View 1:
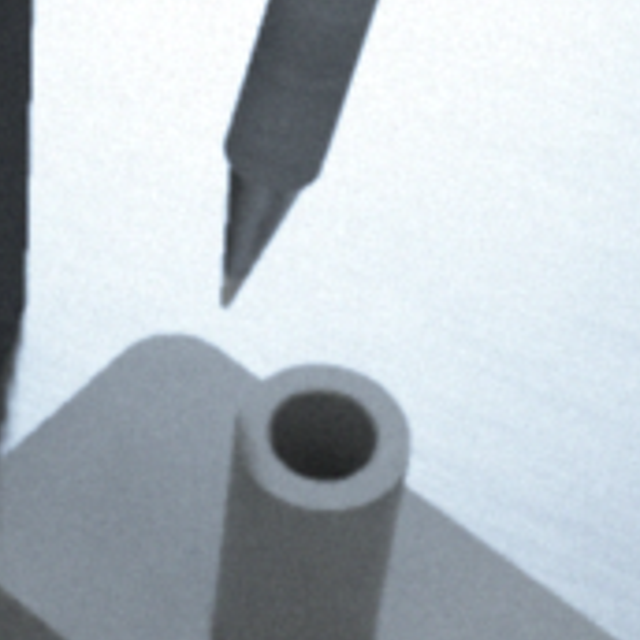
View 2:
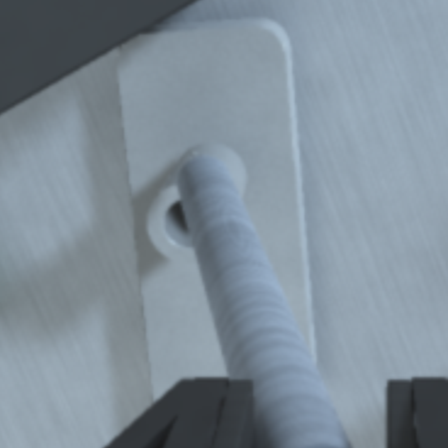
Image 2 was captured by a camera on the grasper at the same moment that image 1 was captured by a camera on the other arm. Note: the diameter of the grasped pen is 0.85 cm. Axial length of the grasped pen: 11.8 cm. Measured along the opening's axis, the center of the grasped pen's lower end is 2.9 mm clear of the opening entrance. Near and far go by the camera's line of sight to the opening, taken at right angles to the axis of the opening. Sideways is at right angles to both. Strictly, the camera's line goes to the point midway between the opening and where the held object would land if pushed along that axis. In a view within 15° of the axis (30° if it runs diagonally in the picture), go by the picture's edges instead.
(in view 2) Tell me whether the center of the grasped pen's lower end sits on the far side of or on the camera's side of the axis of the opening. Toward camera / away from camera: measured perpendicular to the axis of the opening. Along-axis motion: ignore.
camera's side

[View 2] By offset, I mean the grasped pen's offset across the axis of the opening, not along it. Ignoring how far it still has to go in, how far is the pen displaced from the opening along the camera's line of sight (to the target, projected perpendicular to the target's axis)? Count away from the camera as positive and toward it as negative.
-13 mm

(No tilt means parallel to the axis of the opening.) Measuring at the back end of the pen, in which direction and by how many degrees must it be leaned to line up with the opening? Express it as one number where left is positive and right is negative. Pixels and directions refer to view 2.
+12°

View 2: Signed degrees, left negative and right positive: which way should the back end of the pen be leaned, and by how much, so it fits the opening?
-12°

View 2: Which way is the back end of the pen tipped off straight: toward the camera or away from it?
The back end is tipped toward the camera.

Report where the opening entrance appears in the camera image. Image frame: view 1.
(323, 435)

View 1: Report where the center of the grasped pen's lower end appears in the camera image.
(224, 306)

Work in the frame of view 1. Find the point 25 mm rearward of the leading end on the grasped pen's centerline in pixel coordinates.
(296, 81)

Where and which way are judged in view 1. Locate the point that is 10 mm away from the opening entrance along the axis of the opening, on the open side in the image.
(334, 364)

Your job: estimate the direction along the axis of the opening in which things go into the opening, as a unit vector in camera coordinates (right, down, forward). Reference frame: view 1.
[-0.04, 0.65, 0.76]

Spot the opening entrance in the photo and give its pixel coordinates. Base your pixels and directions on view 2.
(188, 223)

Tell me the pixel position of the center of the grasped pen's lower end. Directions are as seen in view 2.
(194, 154)

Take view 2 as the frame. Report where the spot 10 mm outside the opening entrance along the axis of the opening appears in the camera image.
(178, 243)

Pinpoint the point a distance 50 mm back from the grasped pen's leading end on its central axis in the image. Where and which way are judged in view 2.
(229, 253)

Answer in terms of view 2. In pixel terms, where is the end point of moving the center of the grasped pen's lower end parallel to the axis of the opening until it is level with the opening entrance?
(196, 149)

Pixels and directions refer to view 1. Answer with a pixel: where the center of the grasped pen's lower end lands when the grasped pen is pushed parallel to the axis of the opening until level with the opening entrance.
(222, 326)
